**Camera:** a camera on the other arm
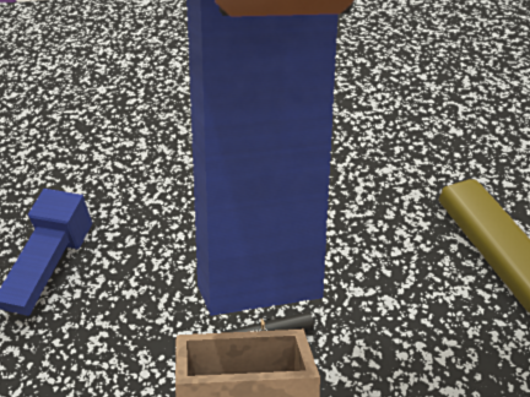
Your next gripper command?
Swing the held peg's rear end 2.4° further from the camera, pivoting on its leading end. Roll it 10.9° clockwise, as seen from its rear end. Move the held peg 2 mm to the left. Then push it straight in.

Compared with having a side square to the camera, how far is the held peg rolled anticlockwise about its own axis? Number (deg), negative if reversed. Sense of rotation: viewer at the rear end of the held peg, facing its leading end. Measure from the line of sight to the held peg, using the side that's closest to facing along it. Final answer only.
18.1
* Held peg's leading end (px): (258, 291)
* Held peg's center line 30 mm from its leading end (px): (260, 80)
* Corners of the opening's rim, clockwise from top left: (186, 340), (295, 335), (306, 370), (186, 376)
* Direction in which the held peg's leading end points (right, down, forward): [0.03, 0.93, 0.36]

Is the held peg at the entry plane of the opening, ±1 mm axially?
No
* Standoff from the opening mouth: 11 mm
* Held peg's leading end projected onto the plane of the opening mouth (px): (258, 355)
